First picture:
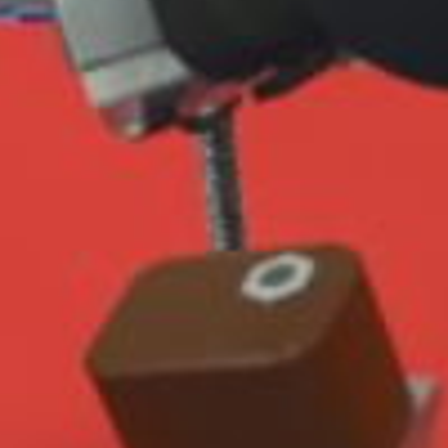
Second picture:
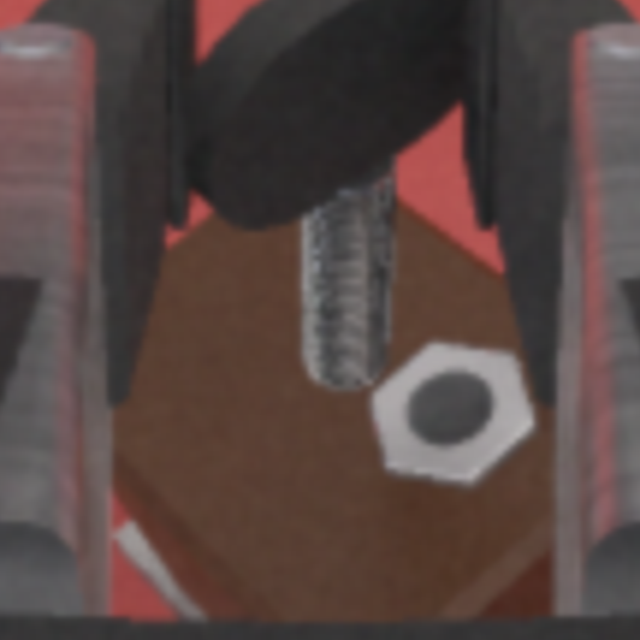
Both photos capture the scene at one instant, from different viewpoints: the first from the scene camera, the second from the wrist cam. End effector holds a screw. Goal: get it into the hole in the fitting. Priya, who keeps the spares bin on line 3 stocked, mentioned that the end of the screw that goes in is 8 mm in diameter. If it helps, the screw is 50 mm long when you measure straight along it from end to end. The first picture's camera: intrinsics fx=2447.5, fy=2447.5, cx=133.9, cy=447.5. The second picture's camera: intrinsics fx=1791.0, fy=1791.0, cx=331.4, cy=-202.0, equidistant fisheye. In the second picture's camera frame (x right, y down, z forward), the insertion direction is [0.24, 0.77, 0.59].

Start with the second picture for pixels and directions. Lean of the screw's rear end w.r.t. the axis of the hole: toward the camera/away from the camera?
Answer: Toward
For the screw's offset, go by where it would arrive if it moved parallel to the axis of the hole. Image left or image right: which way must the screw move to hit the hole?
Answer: Image right
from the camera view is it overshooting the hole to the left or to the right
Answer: to the left
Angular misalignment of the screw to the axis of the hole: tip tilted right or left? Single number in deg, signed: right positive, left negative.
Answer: -13
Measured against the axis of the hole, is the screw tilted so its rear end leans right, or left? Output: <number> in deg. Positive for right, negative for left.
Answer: 13
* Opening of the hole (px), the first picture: (276, 275)
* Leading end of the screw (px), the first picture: (230, 249)
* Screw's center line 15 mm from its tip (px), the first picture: (222, 184)
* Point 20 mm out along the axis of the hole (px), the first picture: (246, 198)
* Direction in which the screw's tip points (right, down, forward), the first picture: [0.13, 0.86, 0.49]
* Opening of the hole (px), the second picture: (449, 407)
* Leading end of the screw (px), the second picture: (345, 356)
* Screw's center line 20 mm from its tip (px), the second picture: (347, 227)
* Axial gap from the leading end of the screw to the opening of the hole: 11.5 mm
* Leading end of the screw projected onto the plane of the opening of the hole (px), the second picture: (373, 421)
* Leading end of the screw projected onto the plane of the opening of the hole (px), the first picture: (248, 293)
